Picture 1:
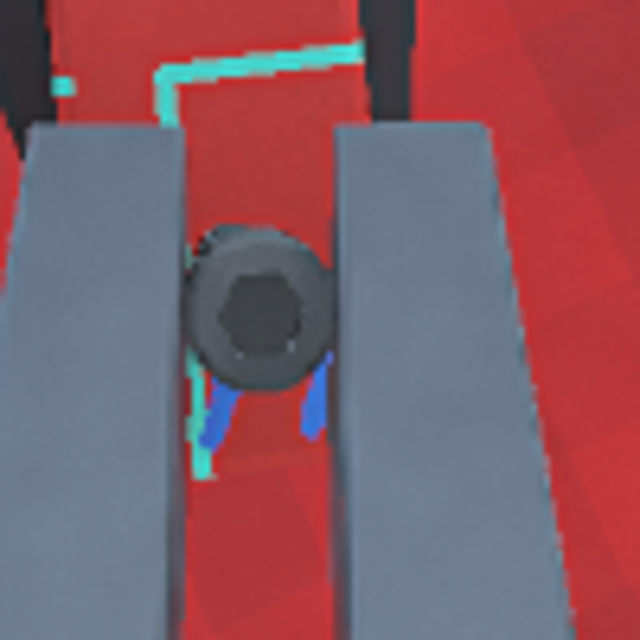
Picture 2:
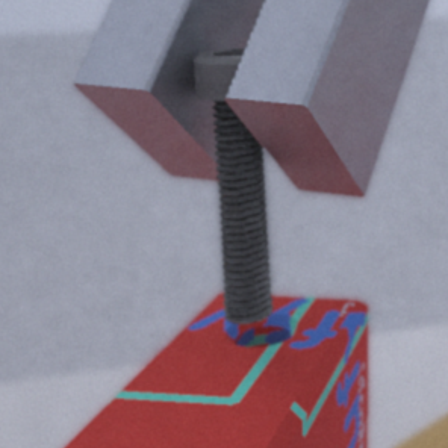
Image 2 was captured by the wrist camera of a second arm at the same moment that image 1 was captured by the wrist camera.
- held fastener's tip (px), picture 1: [233, 265]
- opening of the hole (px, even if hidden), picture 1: [228, 304]
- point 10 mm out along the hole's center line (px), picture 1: [231, 324]
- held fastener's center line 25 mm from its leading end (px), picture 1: [258, 308]
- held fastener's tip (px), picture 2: [249, 314]
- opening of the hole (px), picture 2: [262, 329]
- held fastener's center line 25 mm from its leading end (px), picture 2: [236, 81]
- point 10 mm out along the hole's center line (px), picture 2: [261, 241]
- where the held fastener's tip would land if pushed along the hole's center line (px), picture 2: [249, 341]
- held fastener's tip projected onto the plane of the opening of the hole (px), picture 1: [232, 260]
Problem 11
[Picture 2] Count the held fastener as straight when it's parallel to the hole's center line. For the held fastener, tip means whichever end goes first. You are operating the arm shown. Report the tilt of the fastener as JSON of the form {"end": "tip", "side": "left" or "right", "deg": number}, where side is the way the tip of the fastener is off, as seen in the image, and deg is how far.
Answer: {"end": "tip", "side": "right", "deg": 2}
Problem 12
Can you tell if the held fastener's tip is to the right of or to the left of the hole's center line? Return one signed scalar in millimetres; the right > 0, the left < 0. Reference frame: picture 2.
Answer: -1.4
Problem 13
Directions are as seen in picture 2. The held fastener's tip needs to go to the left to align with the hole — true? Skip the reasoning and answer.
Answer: no
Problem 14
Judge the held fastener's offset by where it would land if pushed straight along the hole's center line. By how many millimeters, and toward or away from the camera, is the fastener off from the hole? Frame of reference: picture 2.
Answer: 2.2 mm toward the camera.
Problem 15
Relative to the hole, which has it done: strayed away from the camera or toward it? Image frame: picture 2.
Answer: toward
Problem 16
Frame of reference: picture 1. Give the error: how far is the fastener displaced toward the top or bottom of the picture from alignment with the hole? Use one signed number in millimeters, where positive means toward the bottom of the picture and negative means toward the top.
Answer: -2.6 mm
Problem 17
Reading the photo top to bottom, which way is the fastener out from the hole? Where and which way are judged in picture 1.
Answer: Toward the top
